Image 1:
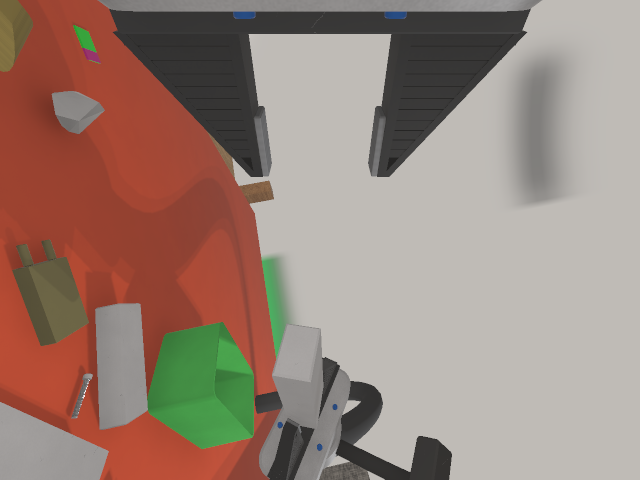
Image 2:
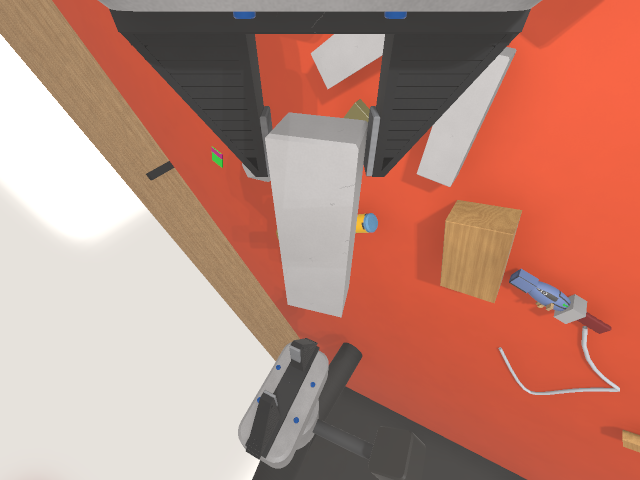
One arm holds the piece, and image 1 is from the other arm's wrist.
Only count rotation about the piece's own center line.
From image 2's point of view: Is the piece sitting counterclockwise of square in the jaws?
No

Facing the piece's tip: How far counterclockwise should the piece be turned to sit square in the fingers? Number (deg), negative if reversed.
-15

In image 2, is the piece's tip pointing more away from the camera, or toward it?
Away
